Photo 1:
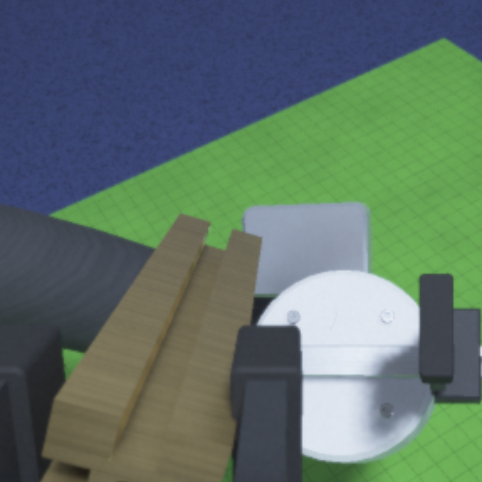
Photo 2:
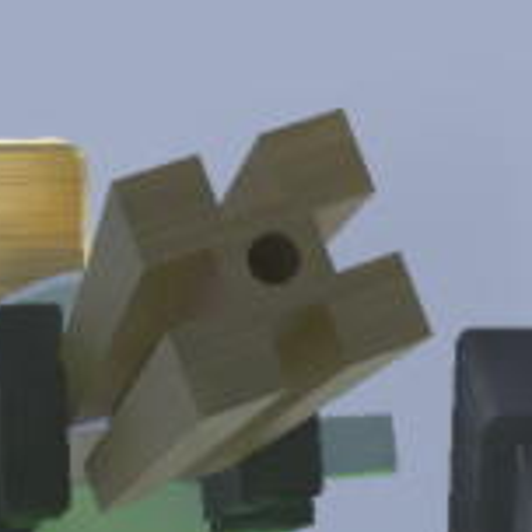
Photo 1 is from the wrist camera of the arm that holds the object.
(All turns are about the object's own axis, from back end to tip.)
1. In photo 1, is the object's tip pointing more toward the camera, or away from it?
Away
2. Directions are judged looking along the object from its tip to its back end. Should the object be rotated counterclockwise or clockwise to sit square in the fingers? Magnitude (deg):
Clockwise, 17 degrees
